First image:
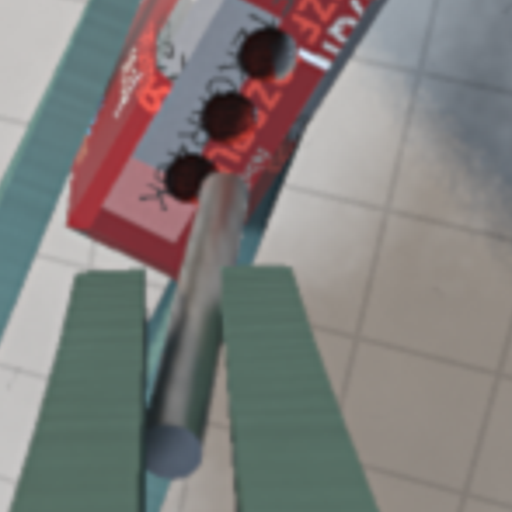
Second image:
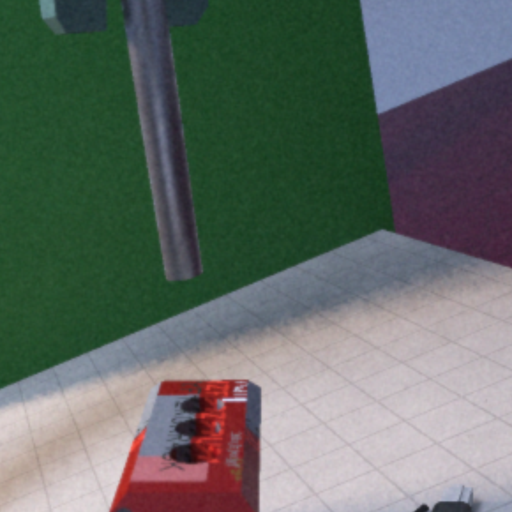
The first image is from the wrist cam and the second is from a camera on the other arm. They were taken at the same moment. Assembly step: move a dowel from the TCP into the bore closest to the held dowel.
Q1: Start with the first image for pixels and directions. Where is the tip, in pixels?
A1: (224,193)

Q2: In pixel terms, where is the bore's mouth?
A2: (228,118)

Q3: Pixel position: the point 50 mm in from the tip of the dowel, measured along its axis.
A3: (172,441)

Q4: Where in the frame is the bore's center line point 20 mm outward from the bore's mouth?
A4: (236,184)

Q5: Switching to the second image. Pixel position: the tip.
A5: (184,274)

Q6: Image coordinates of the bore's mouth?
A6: (197,427)

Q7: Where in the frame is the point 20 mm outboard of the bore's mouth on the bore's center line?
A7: (194,292)

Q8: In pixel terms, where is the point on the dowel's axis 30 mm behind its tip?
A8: (144,9)

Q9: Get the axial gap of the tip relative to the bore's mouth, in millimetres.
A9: 22.6 mm

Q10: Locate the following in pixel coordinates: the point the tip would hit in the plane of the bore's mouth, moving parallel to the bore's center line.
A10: (189,429)

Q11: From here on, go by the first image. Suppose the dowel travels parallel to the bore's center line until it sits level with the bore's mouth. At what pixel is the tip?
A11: (217,117)

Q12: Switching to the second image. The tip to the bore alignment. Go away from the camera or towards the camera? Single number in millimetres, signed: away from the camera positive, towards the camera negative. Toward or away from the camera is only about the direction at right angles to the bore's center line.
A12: 0.4

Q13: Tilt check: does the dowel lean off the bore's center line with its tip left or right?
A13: Right

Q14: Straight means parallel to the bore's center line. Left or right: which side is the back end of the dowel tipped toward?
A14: Left

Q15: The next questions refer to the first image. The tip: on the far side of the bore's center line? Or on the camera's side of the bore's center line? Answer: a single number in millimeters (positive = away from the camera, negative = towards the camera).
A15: -0.3

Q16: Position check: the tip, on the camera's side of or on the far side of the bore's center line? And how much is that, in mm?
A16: Camera's side, 0.3 mm
